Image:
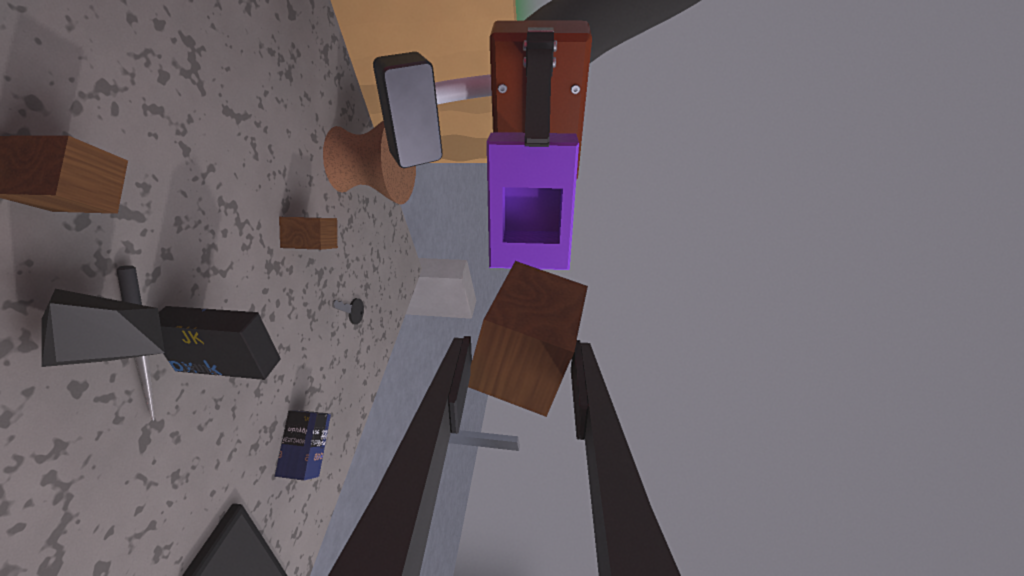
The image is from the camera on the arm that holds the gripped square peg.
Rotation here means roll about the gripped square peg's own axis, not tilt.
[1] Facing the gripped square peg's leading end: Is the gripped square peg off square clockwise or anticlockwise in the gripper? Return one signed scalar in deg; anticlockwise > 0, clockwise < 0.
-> +14
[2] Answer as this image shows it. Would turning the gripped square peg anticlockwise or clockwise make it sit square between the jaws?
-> Anticlockwise
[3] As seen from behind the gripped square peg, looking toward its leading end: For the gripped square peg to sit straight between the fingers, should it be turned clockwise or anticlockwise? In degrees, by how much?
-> Anticlockwise, 14°
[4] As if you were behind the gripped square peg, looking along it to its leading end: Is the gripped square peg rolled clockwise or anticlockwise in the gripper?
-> Clockwise
